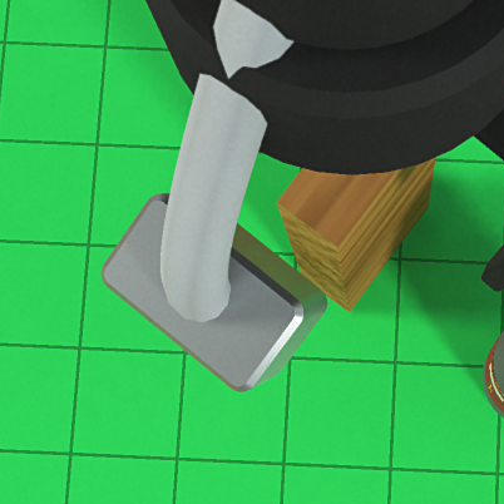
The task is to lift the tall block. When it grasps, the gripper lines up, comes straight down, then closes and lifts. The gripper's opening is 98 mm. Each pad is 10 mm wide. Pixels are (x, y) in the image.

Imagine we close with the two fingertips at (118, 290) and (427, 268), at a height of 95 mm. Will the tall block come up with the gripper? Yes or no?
No
